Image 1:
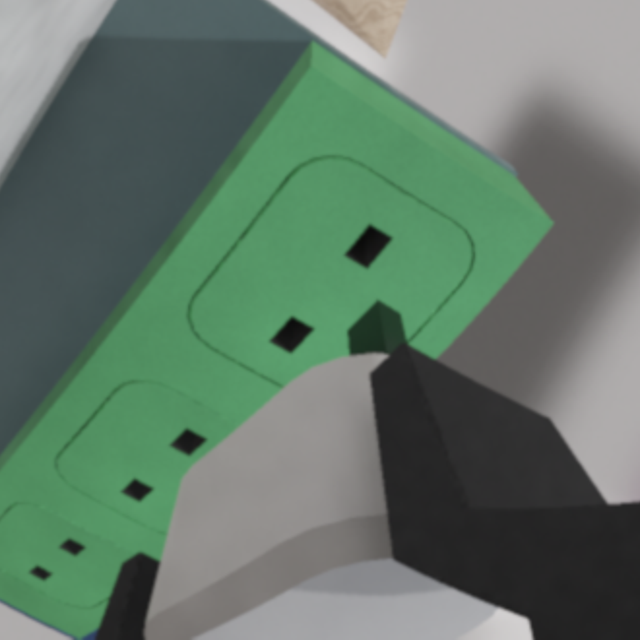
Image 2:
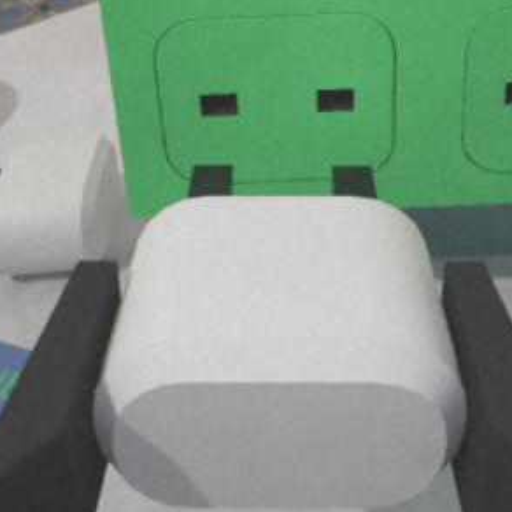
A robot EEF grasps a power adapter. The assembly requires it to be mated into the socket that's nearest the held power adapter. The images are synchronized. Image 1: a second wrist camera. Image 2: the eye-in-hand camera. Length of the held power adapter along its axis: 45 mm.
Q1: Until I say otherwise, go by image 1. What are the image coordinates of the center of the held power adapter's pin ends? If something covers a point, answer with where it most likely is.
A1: x=322, y=369
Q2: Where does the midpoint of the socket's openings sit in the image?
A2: x=328, y=293
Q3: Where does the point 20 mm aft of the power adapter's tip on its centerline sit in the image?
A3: x=323, y=468
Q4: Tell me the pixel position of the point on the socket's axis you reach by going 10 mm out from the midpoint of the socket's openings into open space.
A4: x=330, y=325
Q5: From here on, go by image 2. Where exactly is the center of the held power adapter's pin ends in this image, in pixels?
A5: x=282, y=173
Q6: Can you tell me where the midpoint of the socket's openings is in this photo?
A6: x=277, y=102
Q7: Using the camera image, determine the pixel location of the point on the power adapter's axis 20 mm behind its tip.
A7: x=281, y=265
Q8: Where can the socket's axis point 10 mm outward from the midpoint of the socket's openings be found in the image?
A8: x=276, y=132
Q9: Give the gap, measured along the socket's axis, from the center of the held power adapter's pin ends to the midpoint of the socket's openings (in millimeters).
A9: 21
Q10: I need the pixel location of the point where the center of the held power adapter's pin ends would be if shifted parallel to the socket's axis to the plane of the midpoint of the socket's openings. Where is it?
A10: x=283, y=106
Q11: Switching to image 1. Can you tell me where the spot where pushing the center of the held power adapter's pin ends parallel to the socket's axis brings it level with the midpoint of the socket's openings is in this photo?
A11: x=321, y=295
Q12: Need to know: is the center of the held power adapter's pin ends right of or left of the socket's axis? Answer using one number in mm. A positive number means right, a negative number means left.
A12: -1
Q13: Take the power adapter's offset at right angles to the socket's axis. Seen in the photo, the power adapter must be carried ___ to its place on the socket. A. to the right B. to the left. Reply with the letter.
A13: A
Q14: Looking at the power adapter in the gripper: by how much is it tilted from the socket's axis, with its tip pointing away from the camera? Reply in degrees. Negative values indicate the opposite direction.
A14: 0
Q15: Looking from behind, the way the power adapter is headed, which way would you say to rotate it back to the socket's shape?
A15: Counterclockwise.
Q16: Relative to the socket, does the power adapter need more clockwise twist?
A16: No.
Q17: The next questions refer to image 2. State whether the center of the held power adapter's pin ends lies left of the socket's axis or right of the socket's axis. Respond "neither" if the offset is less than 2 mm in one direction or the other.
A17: neither
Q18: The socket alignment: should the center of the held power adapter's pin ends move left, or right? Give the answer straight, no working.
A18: Left
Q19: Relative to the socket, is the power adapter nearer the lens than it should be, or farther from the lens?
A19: Farther
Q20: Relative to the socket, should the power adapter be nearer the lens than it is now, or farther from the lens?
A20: Nearer
